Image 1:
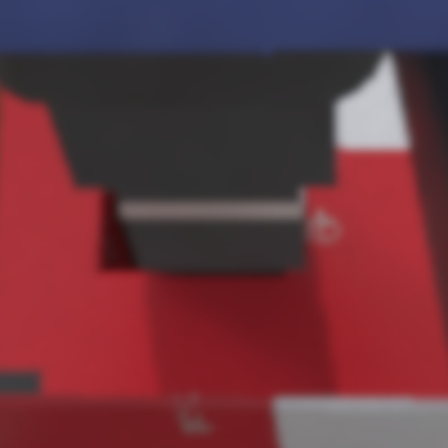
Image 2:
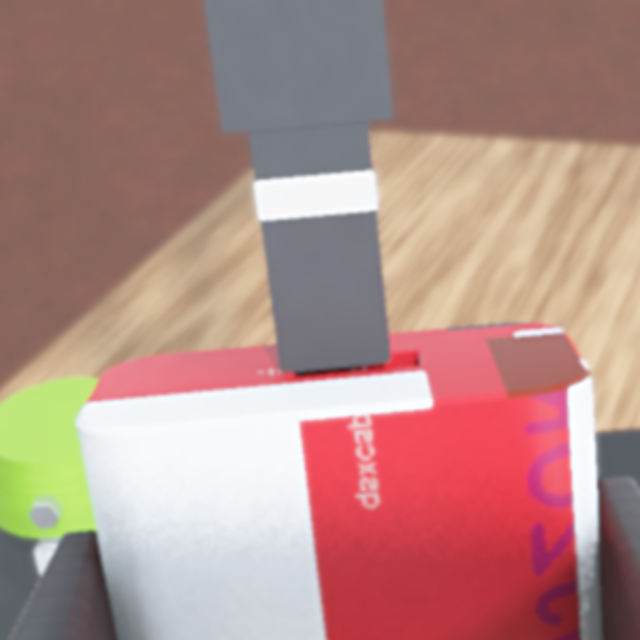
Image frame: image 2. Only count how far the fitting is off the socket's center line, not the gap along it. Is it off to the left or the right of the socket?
left
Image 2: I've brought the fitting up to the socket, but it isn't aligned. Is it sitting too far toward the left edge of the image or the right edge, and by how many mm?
The left edge, 1.5 mm
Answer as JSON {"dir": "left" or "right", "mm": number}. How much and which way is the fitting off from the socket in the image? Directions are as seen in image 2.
{"dir": "left", "mm": 1.5}
